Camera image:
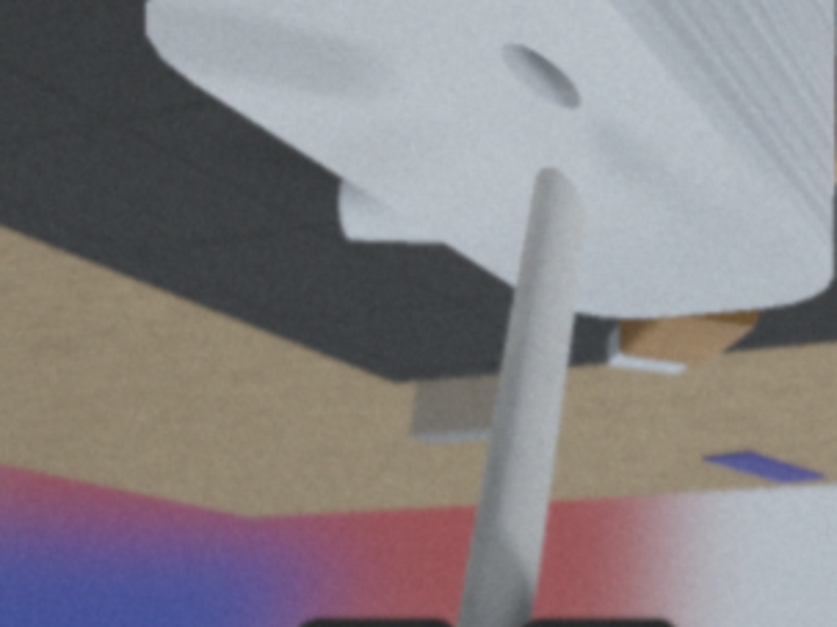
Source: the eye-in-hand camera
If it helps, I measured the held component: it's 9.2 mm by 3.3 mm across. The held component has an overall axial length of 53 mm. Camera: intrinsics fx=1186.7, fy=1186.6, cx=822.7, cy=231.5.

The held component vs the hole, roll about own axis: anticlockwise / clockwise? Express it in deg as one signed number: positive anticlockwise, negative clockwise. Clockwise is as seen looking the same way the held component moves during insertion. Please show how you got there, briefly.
Across its tip, its midline runs from [537, 208] to [583, 207]
Matched to the hole, that would run from [539, 212] to [581, 203]
So it's rolled about 17° clockwise
So: -17

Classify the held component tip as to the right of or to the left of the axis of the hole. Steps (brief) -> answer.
Tip at [560, 208], hole at [542, 77]
Gap along the axis ≈ 8.2 mm
Pushed straight in, it lands at [571, 106]
Its miss has a component of 32.0 px to the right
Scale that way ≈ 14.3 px/mm
Offset = 32.0 / 14.3 = 2.2 mm
So: right

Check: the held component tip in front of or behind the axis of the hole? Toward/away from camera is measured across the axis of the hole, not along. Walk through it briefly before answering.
Tip at [560, 208], hole at [542, 77]
Gap along the axis ≈ 8.2 mm
Pushed straight in, it lands at [571, 106]
Its miss has a component of 24.8 px away from the viewer
Scale that way ≈ 6.67 px/mm
Offset = 24.8 / 6.67 = 3.7 mm
So: behind

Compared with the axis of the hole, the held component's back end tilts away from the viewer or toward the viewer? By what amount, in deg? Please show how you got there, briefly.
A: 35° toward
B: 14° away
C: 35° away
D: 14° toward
If it were straight, the held component would be seen about 67° from end-on
It's seen about 53° from end-on
Its back end leans 67 - 53 = 14° toward the viewer, so its tip points away from the viewer
So: D

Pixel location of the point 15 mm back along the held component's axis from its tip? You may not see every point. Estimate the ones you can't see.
[531, 394]

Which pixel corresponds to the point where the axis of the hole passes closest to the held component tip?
[529, 183]

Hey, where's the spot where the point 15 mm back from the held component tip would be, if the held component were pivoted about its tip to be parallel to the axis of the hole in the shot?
[537, 416]
